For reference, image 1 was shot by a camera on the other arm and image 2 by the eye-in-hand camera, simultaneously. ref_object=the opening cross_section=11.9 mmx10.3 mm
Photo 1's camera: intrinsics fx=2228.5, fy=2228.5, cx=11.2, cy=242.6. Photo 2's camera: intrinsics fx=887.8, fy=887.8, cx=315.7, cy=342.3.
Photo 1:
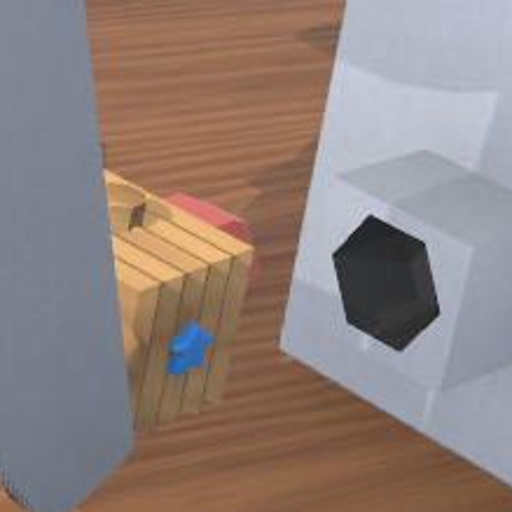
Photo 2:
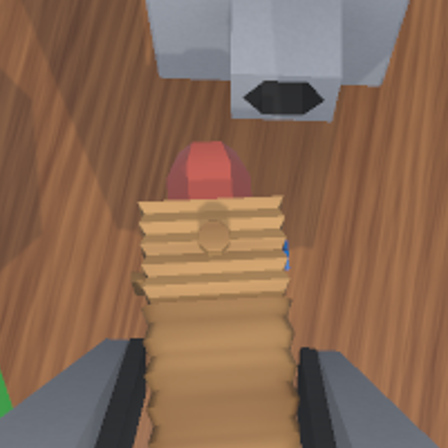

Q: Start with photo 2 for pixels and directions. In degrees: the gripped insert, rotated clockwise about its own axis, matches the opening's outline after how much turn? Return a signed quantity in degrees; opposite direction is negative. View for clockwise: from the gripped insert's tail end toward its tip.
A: -2
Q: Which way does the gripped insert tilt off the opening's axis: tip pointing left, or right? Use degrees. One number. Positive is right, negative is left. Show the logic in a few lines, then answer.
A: Tip at (207, 152)
30 mm back along its center line: (221, 363)
If it were straight, that would be at (202, 363)
The difference has a component of 18.7 px right
At about 7.57 px/mm, that's 18.7 / 7.57 = 2.5 mm
Its tail end leans asin(2.5 / 30) = 5° that way, so its tip points left
So: -5
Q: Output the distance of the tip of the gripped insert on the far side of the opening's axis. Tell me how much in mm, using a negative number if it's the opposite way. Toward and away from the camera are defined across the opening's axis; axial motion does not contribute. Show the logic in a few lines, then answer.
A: Photo 2: tip at (207, 152), opening at (284, 98)
Photo 1: tip at (222, 250), opening at (385, 283)
Let g be the gap along the axis, d the offset away from photo 2's camera, and s the offset to the right in photo 2
s ≈ -10.7 mm
In photo 2 it looks 7.3 mm out along the axis: 0.89 g + 0.45 d + 0.02 s = 7.3
In photo 1 it looks -7.0 mm across the axis (down is positive): 0.78 d + 0.63 s = -7.0
Solving: g = 8.6 mm, d = -0.3 mm
So: -0.3
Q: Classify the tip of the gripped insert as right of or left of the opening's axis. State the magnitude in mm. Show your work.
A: Tip at (207, 152), opening at (284, 98)
Gap along the axis ≈ 8.6 mm
Pushed straight in, it lands at (208, 95)
Its miss has a component of 75.8 px left
Scale that way ≈ 7.06 px/mm
Offset = 75.8 / 7.06 = 10.7 mm
So: Left, 10.7 mm
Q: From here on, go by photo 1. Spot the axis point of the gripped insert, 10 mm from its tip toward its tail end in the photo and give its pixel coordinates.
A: (144, 279)
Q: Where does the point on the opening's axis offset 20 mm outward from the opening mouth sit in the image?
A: (219, 339)
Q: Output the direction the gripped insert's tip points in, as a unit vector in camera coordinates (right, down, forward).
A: [0.69, -0.24, 0.68]
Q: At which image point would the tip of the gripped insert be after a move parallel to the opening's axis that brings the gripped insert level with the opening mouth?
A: (291, 229)
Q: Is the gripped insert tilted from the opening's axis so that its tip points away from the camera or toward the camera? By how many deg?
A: Away, 4 degrees
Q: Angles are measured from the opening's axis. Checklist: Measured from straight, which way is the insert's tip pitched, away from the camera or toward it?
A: The tip is pitched 4° away from the camera.
